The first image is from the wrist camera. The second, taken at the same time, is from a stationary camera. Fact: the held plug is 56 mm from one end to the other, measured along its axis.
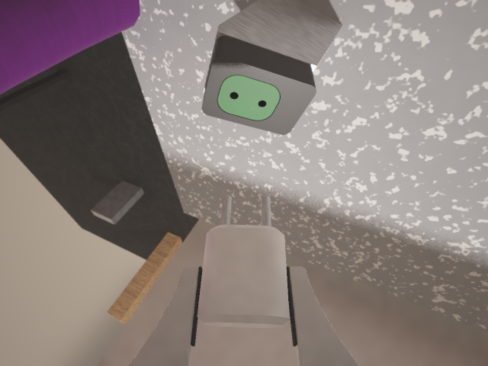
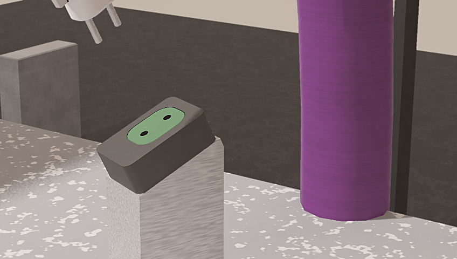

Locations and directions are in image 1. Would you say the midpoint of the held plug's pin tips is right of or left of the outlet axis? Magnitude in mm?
0.5 mm right

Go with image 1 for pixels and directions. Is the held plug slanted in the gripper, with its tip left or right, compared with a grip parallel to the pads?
Right

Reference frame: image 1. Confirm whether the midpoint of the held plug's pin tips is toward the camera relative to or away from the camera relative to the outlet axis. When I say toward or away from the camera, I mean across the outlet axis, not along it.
Away

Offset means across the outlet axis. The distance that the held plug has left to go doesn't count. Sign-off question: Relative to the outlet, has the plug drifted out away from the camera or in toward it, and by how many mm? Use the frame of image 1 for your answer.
Out away from the camera, 2.2 mm

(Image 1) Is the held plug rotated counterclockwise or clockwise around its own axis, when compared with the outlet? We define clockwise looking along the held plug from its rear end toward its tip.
Counterclockwise

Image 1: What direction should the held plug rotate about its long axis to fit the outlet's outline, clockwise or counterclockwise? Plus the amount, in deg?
18° clockwise

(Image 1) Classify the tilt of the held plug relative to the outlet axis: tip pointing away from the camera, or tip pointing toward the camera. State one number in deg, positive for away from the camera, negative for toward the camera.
0

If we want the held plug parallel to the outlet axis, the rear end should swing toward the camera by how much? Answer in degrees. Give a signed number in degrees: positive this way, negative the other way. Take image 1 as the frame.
0
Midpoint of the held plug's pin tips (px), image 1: (246, 197)
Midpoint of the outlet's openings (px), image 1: (248, 99)
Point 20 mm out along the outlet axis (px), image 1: (247, 121)
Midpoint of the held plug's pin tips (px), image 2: (108, 33)
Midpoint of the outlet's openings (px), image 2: (155, 125)
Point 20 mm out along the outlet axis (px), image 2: (143, 100)
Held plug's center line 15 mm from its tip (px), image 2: (99, 12)
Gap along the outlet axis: 70.7 mm
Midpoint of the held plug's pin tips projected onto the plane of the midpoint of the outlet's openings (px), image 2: (152, 125)
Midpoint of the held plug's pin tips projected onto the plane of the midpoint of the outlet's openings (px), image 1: (249, 102)
